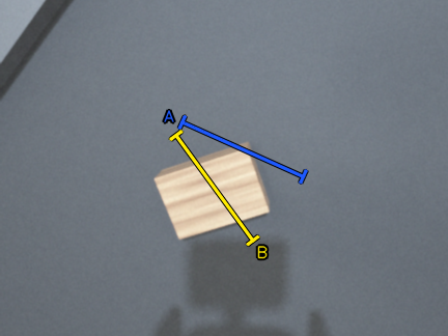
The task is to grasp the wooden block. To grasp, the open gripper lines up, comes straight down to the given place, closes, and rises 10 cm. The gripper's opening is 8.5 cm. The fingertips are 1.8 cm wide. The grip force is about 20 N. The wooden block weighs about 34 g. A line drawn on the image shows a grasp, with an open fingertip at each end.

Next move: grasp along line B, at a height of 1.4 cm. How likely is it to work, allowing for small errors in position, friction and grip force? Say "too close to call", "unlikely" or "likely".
likely
